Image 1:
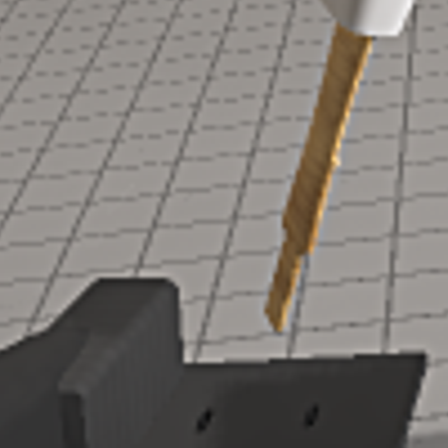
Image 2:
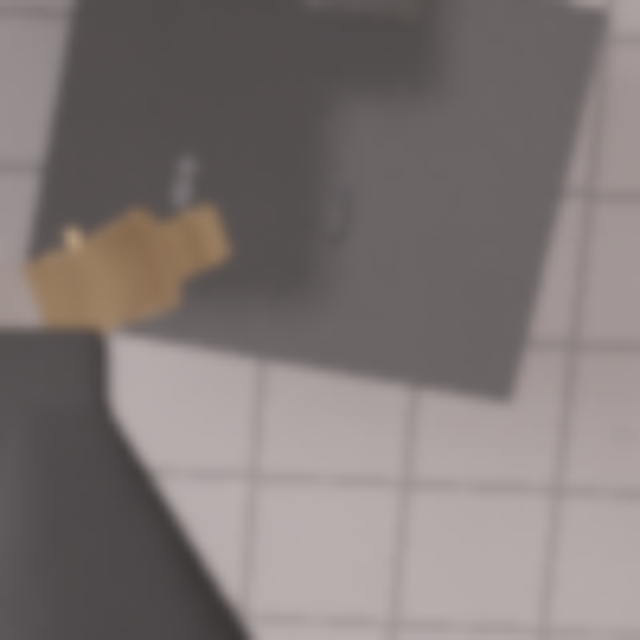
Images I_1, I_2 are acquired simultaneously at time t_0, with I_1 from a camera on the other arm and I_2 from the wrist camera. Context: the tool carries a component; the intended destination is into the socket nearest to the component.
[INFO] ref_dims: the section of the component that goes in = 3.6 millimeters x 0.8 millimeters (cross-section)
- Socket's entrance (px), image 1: (310, 416)
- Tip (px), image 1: (273, 321)
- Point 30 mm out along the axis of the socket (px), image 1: (252, 150)
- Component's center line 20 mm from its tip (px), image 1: (320, 149)
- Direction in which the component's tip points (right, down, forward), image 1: [-0.31, 0.81, 0.49]
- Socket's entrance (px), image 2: (185, 185)
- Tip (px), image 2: (216, 231)
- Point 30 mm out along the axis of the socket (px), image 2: (202, 306)
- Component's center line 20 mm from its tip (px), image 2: (96, 286)
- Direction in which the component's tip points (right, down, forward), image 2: [0.41, -0.22, 0.89]
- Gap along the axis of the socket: 11.4 mm
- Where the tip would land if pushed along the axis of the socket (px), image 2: (208, 189)
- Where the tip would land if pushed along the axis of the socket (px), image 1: (294, 417)
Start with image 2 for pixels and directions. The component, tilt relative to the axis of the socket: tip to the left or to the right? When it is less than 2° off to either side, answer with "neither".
Right
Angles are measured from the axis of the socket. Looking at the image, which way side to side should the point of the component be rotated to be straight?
Left
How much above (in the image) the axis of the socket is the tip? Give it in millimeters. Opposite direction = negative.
-0.3
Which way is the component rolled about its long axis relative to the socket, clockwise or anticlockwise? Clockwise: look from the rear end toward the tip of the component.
Anticlockwise
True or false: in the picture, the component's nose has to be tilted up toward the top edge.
True
